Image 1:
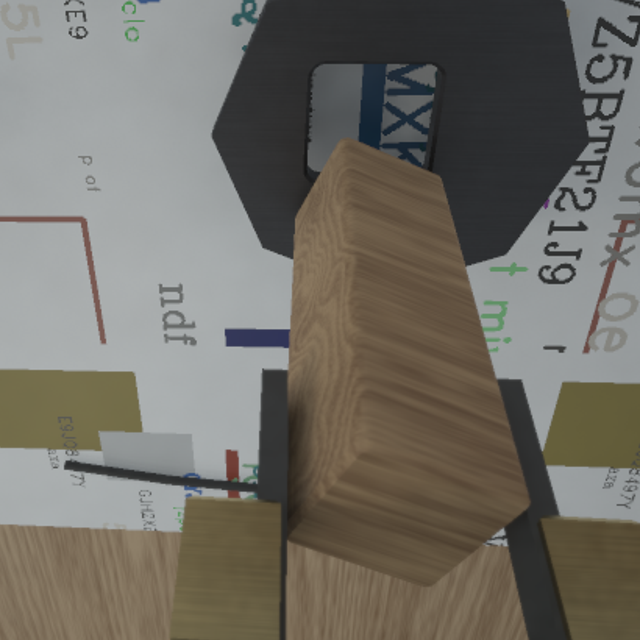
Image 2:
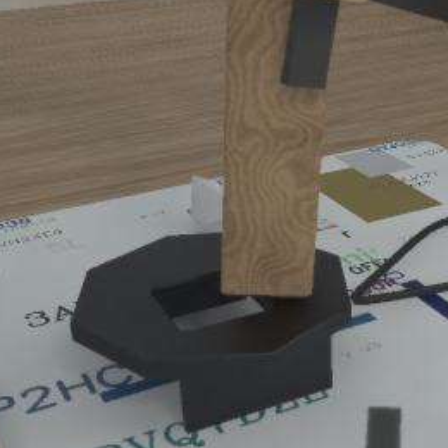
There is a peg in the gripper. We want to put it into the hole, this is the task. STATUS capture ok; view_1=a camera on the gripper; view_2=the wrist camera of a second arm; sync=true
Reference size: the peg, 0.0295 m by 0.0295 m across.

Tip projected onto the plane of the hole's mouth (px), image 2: [265, 283]
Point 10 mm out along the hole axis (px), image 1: [375, 142]
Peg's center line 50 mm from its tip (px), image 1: [378, 324]
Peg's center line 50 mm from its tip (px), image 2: [272, 134]
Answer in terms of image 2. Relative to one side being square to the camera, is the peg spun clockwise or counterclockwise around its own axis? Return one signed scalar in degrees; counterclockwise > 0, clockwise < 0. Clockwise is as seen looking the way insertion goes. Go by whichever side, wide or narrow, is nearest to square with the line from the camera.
2
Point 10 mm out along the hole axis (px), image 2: [209, 269]
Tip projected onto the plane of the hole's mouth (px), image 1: [365, 195]
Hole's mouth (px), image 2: [211, 297]
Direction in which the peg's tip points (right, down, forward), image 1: [0.11, -0.59, 0.80]
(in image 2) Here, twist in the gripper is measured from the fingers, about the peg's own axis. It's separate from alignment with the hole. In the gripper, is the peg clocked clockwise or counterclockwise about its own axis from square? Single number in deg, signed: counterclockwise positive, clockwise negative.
-23
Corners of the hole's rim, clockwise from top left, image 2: [149, 288], [237, 267], [276, 305], [181, 330]
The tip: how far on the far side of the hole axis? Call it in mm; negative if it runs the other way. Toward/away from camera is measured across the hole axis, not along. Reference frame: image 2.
7.1
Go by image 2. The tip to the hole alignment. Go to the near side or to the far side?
Near side
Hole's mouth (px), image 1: [371, 126]
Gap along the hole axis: 2.2 mm
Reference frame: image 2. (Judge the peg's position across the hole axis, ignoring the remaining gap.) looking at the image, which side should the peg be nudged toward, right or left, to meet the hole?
left
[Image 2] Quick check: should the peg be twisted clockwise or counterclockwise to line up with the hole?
counterclockwise
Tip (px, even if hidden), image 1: [366, 198]
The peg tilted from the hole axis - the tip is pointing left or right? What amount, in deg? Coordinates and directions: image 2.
Left, 5 deg
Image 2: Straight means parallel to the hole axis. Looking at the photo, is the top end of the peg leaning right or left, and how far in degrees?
Right, 5°
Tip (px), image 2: [265, 277]
